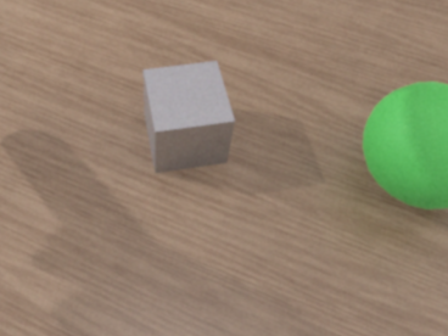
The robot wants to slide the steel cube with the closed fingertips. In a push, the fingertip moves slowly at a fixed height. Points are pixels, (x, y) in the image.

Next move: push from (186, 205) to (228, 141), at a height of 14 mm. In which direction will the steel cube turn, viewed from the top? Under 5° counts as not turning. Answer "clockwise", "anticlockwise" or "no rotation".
anticlockwise
